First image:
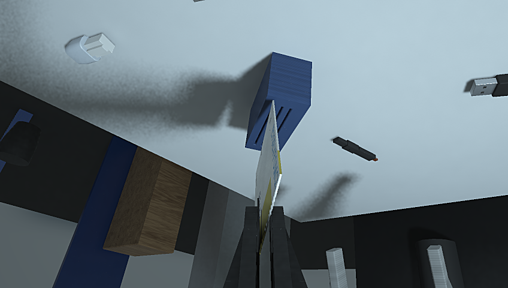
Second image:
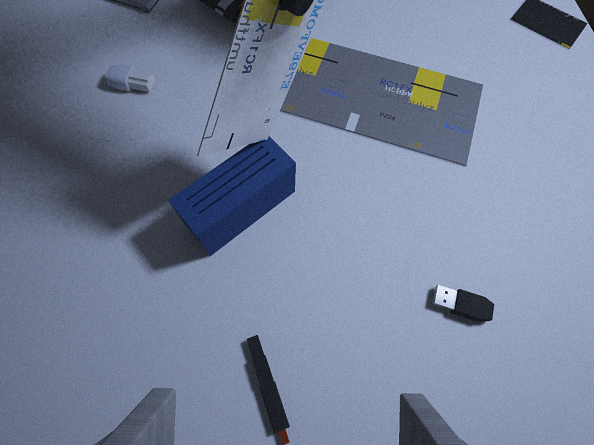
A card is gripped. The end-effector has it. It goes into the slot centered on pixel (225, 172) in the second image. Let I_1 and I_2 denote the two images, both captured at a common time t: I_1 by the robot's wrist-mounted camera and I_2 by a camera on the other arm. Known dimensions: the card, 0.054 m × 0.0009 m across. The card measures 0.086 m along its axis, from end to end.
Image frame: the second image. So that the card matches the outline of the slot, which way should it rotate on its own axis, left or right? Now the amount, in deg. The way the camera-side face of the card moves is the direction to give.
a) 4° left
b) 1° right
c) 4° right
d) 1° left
a

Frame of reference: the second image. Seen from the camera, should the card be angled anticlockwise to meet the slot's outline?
No

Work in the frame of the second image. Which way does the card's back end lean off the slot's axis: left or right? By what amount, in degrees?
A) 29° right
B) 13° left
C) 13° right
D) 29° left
A

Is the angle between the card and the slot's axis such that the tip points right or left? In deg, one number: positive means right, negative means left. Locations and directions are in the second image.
-29

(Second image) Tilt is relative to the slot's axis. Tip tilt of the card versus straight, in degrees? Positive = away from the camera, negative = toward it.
-19°

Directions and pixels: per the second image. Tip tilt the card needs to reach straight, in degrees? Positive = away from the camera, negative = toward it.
+19°

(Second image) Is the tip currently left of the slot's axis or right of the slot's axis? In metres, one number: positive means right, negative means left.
0.0091

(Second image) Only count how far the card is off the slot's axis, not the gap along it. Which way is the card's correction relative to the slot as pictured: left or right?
Left

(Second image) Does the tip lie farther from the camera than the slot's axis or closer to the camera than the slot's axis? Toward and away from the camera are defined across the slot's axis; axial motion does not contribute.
Farther

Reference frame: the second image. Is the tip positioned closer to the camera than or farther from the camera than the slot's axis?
Farther

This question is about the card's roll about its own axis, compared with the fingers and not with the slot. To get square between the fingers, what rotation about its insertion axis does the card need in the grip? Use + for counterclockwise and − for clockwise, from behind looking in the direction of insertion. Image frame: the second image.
12°

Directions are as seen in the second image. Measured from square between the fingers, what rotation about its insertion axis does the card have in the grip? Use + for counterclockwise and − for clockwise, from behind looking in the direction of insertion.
-12°
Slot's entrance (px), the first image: (263, 127)
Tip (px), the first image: (264, 138)
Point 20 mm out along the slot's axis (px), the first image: (260, 151)
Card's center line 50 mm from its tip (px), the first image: (265, 181)
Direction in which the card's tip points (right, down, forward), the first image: [0.02, -0.44, 0.90]
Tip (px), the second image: (235, 146)
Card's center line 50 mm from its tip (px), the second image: (267, 60)
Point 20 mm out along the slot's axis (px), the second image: (219, 152)
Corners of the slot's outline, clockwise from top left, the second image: (187, 197), (260, 146), (261, 148), (188, 199)
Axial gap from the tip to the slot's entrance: 0.0155 m
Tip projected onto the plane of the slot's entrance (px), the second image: (239, 162)
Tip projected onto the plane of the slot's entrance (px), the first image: (266, 119)

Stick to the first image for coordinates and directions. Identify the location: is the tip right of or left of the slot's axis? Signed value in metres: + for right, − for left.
0.0016

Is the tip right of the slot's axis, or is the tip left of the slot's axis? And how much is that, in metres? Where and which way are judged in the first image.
Right, 0.0016 m
